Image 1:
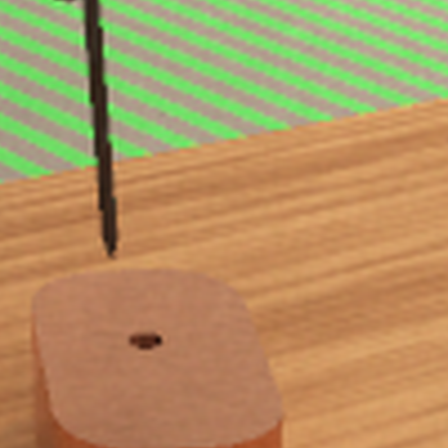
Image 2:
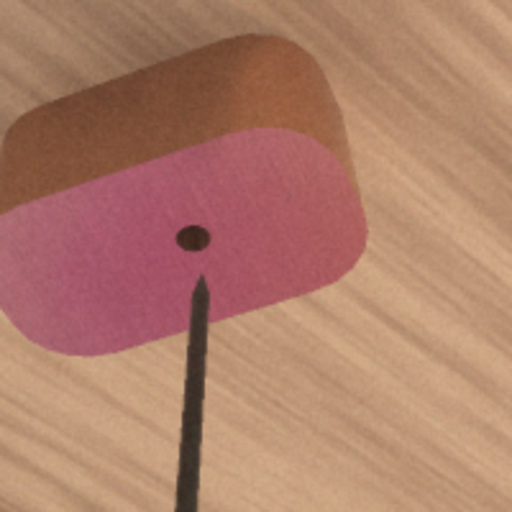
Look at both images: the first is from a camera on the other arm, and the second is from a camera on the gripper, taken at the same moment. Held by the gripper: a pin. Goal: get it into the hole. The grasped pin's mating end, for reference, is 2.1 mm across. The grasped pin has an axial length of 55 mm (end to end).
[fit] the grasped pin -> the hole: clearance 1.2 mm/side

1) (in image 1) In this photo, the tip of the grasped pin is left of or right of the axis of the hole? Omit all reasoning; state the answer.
Left
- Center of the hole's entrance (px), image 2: (193, 238)
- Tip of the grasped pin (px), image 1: (112, 260)
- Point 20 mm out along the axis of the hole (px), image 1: (146, 200)
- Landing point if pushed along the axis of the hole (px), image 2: (200, 210)
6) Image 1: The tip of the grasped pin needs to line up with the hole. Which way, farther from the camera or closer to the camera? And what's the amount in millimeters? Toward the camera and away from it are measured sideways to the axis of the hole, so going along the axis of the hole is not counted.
Closer, 2.2 mm
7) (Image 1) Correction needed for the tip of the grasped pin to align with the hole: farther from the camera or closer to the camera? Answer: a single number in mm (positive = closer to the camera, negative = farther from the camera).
2.2
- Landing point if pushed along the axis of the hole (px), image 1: (112, 332)
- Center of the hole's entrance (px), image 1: (145, 340)
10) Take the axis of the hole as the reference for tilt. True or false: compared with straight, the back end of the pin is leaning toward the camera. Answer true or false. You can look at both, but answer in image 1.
true
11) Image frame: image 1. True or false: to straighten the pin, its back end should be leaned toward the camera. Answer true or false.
false
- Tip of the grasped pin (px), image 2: (202, 274)
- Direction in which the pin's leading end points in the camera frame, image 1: [-0.01, 0.79, 0.62]
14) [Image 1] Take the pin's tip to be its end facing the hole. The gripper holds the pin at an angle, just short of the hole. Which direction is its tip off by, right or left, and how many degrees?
Right, 4 degrees
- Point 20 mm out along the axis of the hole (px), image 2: (195, 372)
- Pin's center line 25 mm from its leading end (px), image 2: (189, 468)
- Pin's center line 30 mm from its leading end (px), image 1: (94, 40)
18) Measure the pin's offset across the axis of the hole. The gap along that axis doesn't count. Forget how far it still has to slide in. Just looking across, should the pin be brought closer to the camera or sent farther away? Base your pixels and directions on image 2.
farther away
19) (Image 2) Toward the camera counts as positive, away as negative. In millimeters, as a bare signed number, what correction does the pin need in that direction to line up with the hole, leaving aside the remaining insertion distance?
-4.8
